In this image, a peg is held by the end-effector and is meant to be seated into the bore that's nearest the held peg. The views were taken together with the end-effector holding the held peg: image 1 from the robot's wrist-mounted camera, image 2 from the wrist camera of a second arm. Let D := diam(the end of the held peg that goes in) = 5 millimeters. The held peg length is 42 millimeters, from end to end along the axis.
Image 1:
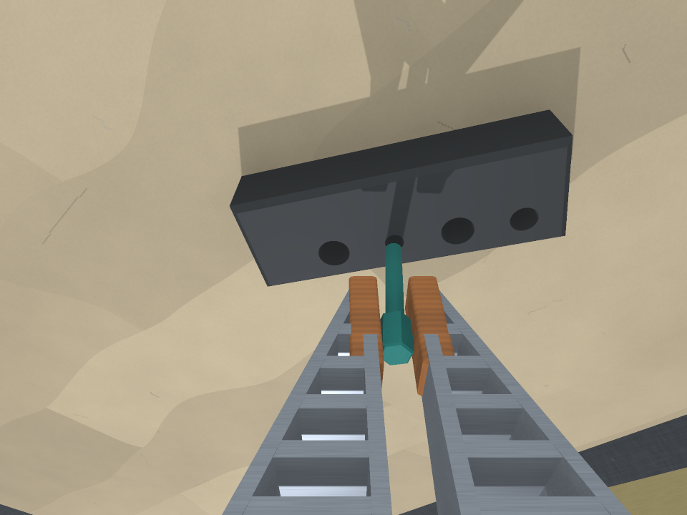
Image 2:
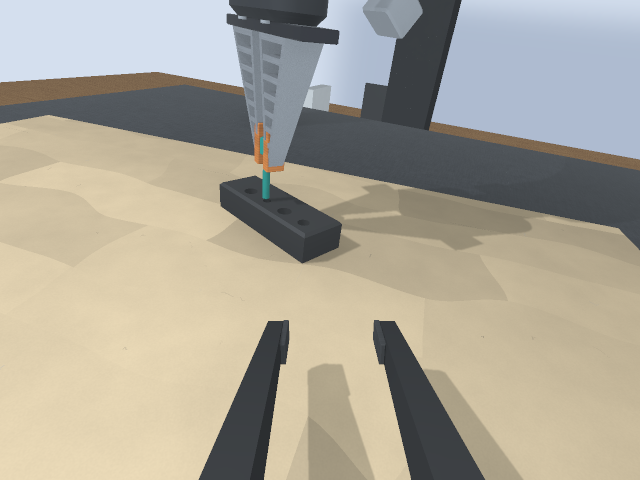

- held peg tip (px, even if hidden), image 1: (393, 248)
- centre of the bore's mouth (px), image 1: (394, 242)
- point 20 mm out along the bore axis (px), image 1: (399, 285)
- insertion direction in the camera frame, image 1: [0.02, -0.63, 0.78]
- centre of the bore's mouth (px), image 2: (267, 200)
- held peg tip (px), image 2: (265, 198)
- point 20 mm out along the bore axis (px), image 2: (267, 173)
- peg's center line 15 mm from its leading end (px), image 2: (266, 177)
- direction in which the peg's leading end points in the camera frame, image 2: [-0.09, 0.88, 0.46]
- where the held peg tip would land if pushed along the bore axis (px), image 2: (265, 200)
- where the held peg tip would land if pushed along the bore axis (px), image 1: (393, 244)

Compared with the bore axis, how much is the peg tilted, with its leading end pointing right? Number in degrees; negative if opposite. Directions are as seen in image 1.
3

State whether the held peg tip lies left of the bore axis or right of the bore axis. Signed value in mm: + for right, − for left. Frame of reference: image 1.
-0.5

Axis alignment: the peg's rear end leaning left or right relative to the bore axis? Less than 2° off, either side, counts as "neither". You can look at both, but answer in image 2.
neither

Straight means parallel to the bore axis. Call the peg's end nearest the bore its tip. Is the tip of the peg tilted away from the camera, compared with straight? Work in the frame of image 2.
No
